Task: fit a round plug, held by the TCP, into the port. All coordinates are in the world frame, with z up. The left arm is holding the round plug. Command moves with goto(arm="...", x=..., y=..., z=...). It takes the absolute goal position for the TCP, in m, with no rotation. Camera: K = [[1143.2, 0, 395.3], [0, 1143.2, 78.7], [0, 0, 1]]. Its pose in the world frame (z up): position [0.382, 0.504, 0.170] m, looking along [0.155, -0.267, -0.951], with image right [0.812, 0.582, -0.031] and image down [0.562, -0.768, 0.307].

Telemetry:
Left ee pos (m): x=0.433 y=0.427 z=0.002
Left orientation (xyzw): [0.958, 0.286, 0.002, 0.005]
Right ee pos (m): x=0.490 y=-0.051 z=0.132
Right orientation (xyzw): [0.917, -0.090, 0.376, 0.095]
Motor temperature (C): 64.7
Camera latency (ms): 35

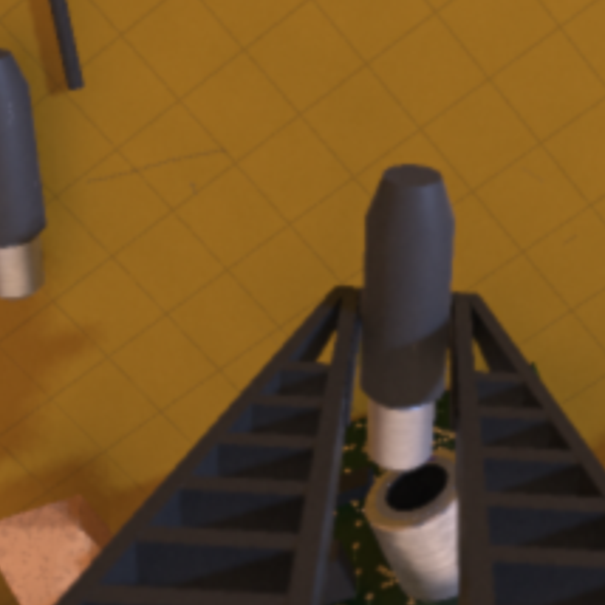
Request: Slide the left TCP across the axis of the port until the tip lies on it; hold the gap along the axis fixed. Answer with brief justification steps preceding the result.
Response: Now at x=0.433 y=0.427 z=0.002
Move by x=0.000 y=0.001 z=0.000
x: 0.433 + 0.000 = 0.433
y: 0.427 + 0.001 = 0.428
z: 0.002 + 0.000 = 0.002
Final answer: goto(arm="left", x=0.433, y=0.428, z=0.002)
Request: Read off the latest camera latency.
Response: 35 ms
